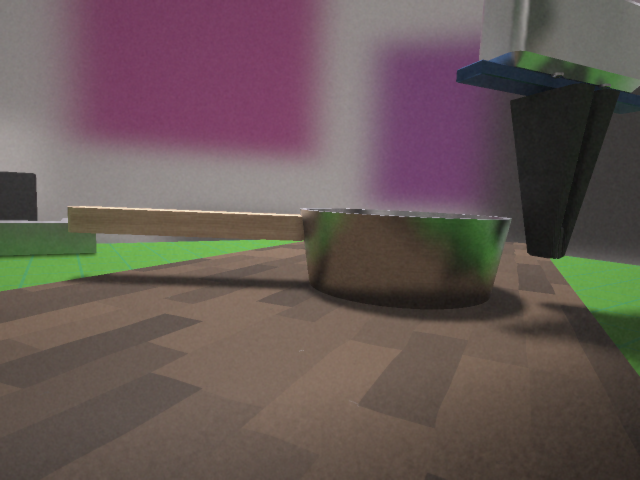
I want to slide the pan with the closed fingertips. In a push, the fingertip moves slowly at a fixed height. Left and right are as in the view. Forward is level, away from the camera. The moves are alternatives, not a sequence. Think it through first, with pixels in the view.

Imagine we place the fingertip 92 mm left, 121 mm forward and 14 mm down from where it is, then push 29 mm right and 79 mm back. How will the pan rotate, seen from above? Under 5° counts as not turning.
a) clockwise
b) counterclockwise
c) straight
Center of mass: (378, 257)
Path: (351, 247) to (406, 264)
Looking along the push, its line passes 23 mm left of the center of mass.
Pushing on the left turns it clockwise.
Answer: a

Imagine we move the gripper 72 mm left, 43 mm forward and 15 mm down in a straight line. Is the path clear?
Path of the gripper's tip: (545, 256) to (391, 266)
Height above the table: 25 mm to 9 mm
After 7 mm, a finger hits the pan at (509, 218).
Answer: No

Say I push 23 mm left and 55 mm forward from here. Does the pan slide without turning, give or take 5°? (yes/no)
Center of mass: (378, 257)
Path: (545, 256) to (463, 243)
Looking along the push, its line passes 65 mm right of the center of mass.
Pushing on the right turns it counterclockwise.
Answer: no

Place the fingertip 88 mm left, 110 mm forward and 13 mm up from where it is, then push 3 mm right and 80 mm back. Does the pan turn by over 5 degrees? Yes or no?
Center of mass: (378, 257)
Path: (359, 215) to (377, 221)
Looking along the push, its line passes 1 mm right of the center of mass.
That leaves almost no lever to turn it.
Answer: No

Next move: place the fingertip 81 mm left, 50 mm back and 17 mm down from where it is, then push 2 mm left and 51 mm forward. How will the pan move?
Center of mass: (378, 257)
Path: (411, 309) to (384, 282)
Looking along the push, its line passes 1 mm left of the center of mass.
That leaves almost no lever to turn it.
Answer: It slides along with almost no turn.
